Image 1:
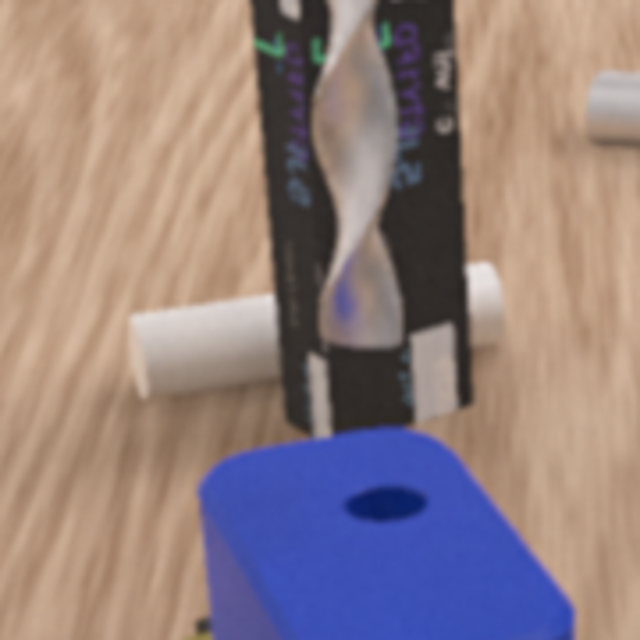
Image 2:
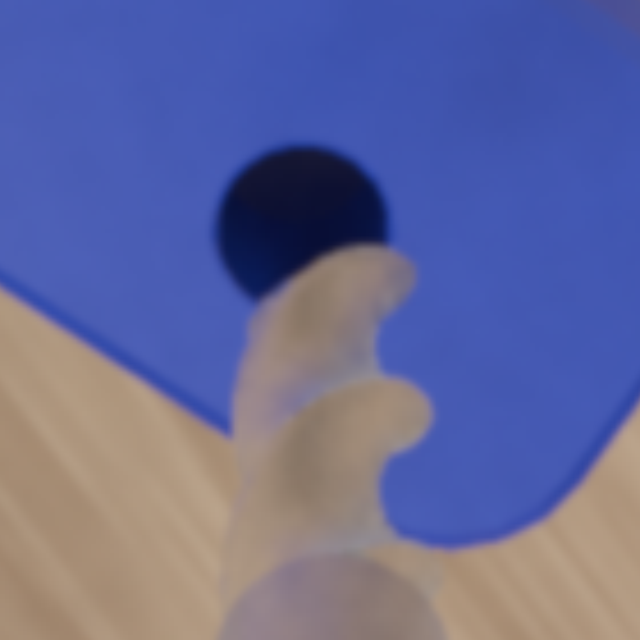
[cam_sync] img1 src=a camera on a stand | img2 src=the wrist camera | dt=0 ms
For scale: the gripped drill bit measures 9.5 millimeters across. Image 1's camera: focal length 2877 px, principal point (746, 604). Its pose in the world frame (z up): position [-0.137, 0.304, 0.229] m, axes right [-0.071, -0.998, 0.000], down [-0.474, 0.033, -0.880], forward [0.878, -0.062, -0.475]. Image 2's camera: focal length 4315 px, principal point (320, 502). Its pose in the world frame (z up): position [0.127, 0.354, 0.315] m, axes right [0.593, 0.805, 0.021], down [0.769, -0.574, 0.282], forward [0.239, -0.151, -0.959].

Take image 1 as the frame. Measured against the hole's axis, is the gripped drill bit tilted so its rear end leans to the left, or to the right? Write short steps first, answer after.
Leading end at (361, 339)
30 mm back along its center line: (353, 88)
If it were straight, that would be at (344, 89)
The difference has a component of 9.2 px to the right
At about 9.09 px/mm, that's 9.2 / 9.09 = 1.0 mm
Its rear end leans asin(1.0 / 30) = 2° that way, so its leading end points to the left
So: right
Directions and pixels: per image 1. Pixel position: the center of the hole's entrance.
(386, 502)
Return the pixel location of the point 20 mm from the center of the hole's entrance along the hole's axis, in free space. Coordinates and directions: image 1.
(375, 348)
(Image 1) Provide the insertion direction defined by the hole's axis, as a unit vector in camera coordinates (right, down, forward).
[0.00, 0.88, 0.47]
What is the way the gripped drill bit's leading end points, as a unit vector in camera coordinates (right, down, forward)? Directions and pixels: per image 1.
[-0.03, 0.88, 0.47]
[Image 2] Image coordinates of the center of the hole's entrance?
(302, 232)
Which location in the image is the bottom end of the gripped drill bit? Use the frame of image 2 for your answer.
(332, 302)
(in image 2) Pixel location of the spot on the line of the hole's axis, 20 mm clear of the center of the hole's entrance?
(309, 317)
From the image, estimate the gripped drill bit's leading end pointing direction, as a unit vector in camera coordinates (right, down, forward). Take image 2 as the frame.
[0.00, -0.31, 0.95]
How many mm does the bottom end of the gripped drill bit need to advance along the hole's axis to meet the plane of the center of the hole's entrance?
21.2 mm
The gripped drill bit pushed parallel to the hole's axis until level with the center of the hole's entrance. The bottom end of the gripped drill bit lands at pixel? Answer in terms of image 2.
(323, 213)
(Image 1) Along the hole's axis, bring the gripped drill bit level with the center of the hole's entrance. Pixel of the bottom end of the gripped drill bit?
(372, 503)
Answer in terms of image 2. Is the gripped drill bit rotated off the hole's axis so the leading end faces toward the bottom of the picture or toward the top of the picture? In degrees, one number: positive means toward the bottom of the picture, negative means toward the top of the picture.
-1
